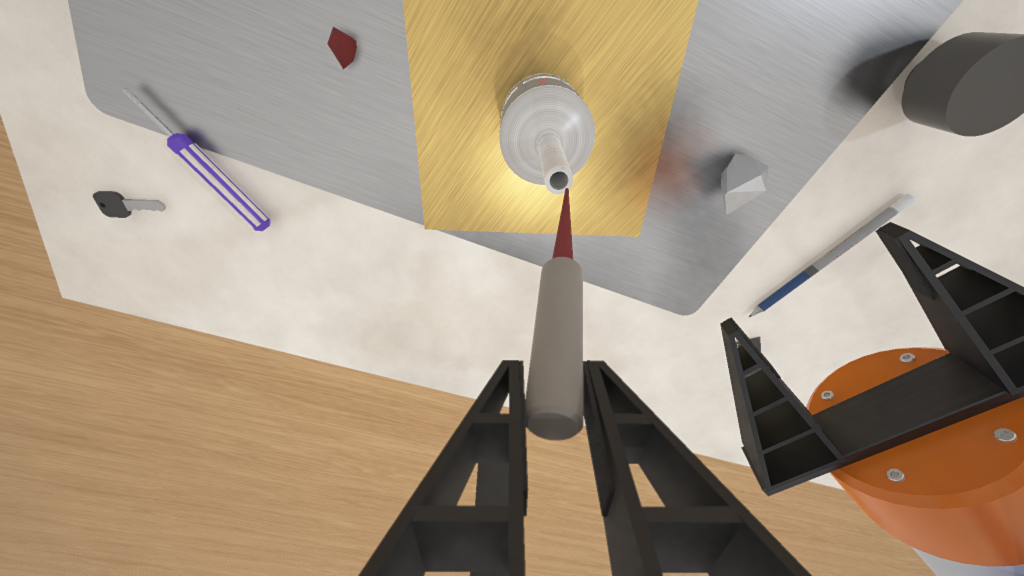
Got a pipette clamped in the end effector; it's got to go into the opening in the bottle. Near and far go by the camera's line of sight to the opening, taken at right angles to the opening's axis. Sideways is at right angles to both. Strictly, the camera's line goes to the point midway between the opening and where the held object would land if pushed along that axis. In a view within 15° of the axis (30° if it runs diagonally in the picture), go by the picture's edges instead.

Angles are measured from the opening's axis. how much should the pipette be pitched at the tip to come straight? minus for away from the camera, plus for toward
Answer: -2°

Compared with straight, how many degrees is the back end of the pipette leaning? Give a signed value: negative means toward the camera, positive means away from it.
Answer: +2°

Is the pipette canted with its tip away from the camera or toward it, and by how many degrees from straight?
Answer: Tip toward the camera, 2°

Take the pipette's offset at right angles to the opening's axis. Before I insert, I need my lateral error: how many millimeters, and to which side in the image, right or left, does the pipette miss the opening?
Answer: 2.0 mm, right

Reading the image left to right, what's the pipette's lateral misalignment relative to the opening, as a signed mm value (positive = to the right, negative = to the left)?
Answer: +2.0 mm

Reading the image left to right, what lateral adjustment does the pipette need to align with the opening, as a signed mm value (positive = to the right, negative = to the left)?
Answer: -2.0 mm

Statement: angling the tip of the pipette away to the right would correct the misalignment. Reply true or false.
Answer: false
